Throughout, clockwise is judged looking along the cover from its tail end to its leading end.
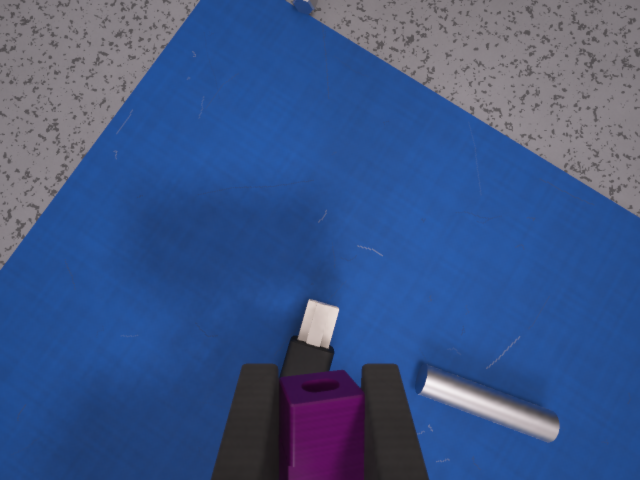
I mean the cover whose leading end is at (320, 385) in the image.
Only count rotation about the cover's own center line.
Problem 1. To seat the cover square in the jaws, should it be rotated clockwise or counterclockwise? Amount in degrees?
Counterclockwise, 17.0 deg

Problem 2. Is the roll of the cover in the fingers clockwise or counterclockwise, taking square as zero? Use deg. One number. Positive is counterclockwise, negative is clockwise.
-17.0

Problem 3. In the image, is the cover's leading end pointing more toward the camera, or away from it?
Toward
